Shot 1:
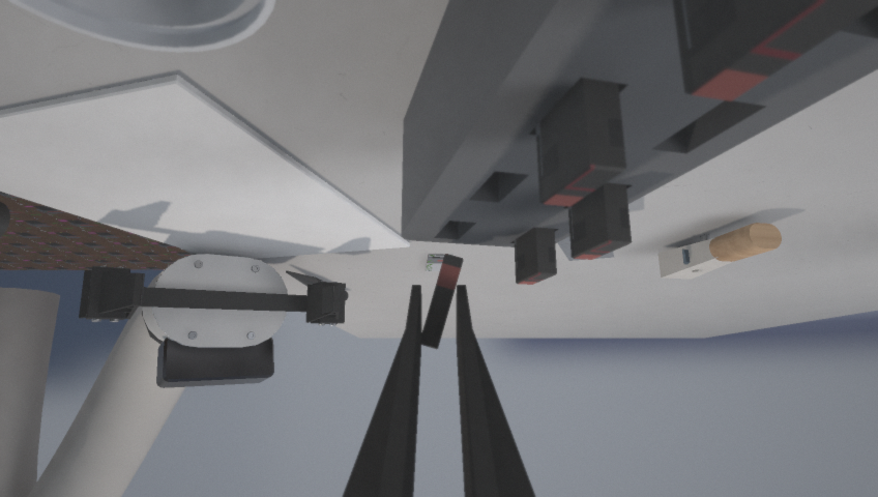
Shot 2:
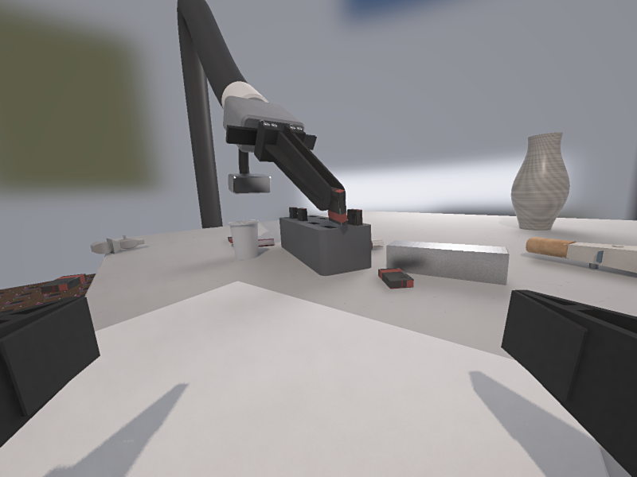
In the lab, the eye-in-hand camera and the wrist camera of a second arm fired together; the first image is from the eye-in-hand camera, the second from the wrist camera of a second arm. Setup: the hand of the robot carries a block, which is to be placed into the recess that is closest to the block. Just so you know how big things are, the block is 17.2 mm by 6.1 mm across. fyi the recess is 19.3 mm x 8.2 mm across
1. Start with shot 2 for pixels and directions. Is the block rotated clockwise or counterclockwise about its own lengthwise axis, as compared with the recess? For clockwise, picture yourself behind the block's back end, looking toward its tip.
counterclockwise
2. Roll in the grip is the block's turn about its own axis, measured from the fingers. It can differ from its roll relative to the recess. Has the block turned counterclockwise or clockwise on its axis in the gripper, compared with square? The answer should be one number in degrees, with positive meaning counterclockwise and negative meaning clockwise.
+2
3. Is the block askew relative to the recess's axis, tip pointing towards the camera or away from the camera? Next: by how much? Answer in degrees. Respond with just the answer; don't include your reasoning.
away, 20°
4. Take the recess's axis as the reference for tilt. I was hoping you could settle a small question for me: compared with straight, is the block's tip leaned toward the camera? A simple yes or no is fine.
No
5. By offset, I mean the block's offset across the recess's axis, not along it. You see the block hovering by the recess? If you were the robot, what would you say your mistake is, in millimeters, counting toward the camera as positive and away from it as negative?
+8.9 mm
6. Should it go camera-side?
No.
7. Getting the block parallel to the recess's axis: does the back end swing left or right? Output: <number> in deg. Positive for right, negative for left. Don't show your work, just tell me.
+4
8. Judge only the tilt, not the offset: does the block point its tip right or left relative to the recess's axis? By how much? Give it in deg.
right, 4°
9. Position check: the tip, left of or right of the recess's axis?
right
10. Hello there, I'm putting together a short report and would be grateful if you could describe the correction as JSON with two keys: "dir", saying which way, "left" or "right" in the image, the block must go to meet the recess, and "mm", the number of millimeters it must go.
{"dir": "left", "mm": 7.9}
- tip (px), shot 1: (454, 256)
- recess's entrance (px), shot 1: (454, 230)
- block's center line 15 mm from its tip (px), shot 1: (441, 300)
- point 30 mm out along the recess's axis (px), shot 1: (455, 329)
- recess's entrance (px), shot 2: (329, 227)
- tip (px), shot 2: (338, 222)
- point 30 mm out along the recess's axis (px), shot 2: (327, 193)
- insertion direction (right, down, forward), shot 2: [0.05, 0.98, 0.18]
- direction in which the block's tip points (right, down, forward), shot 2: [0.13, 0.85, 0.50]
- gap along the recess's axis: 0.0051 m
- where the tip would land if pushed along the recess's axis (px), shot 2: (338, 228)
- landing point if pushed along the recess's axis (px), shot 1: (454, 240)
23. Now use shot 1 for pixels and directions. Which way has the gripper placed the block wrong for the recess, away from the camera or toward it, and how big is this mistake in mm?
Away from the camera, 11.9 mm.
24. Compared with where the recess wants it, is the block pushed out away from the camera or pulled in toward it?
Pushed out
